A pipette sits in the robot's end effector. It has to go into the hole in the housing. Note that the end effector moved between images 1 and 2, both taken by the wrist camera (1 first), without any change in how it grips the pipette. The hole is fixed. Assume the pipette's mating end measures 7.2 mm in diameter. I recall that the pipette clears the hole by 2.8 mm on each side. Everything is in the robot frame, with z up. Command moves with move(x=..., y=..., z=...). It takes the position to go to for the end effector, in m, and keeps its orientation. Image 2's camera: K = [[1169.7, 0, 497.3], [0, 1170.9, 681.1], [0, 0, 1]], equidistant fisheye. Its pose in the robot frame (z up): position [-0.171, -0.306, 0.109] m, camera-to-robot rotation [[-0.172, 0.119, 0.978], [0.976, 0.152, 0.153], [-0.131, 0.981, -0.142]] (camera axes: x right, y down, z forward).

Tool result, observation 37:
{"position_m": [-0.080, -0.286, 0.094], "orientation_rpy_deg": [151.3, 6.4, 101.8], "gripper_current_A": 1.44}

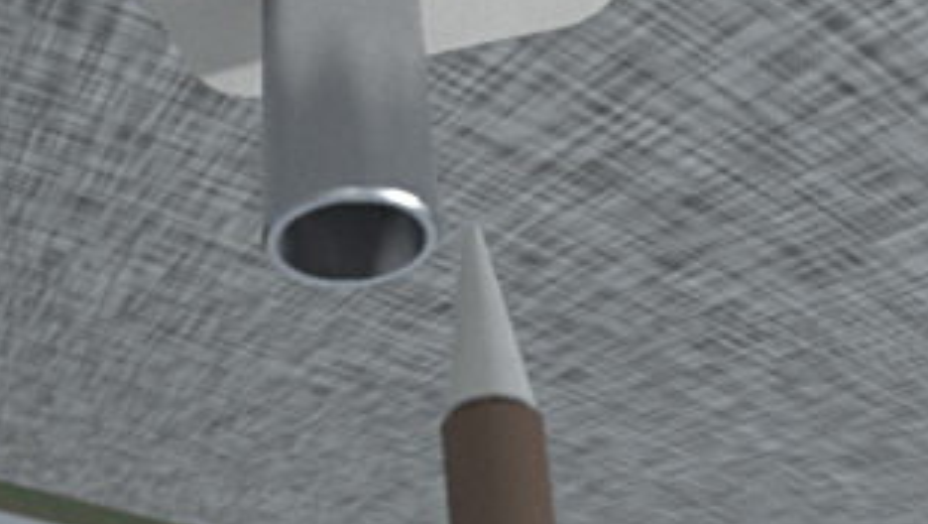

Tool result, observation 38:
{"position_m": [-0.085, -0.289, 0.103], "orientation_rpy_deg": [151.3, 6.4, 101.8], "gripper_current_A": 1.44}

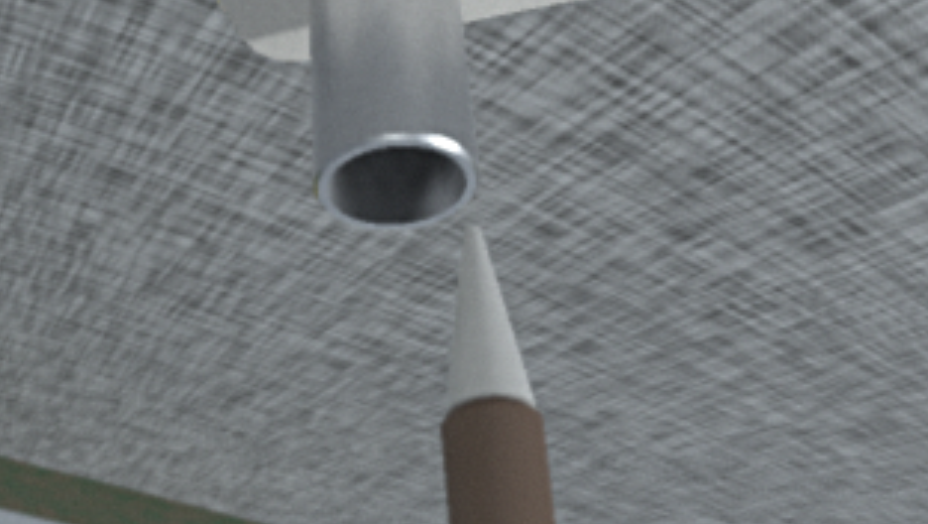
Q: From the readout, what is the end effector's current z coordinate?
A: 0.103 m
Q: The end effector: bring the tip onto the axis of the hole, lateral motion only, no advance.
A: move(x=-0.079, y=-0.294, z=0.105)
